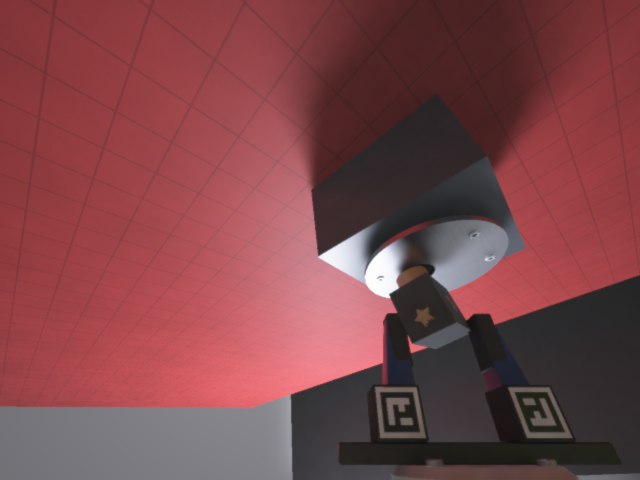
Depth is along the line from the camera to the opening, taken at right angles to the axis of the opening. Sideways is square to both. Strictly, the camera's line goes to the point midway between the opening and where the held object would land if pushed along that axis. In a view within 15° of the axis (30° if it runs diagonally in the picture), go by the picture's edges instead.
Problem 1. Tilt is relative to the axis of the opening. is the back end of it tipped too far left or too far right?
right
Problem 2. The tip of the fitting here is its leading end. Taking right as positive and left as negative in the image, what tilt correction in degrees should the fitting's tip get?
9.0°
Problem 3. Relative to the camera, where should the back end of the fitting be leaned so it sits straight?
Toward the camera
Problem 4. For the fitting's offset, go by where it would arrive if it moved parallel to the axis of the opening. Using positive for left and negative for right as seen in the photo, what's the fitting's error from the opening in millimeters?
+3.5 mm
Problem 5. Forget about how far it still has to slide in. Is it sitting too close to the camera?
Yes
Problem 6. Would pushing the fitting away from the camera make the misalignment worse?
No
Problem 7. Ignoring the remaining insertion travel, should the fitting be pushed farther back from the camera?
Yes.
